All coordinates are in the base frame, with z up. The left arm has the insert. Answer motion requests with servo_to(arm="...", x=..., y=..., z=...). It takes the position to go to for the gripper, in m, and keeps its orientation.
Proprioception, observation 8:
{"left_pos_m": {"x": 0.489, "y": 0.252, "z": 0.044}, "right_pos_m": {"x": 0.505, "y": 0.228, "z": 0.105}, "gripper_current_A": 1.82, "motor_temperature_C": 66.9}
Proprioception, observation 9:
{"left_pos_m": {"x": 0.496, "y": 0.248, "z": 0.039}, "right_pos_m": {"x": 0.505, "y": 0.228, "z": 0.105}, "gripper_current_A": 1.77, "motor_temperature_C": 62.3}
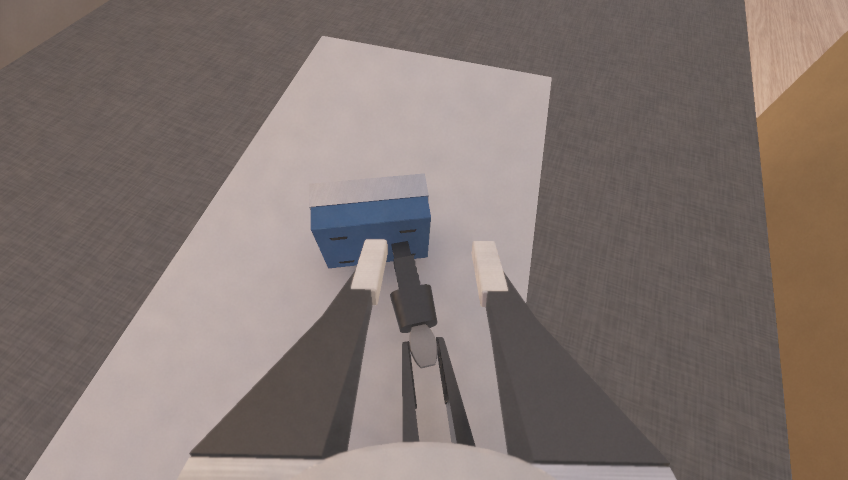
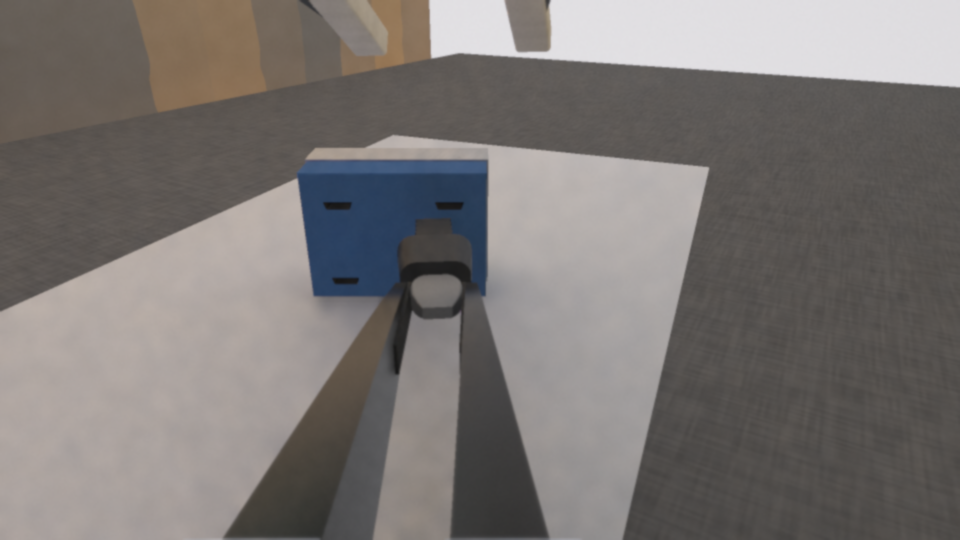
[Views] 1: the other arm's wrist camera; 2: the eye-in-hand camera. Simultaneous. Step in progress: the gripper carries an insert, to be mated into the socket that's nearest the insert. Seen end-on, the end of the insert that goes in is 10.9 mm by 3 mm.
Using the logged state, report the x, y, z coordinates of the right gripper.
{"x": 0.505, "y": 0.228, "z": 0.105}
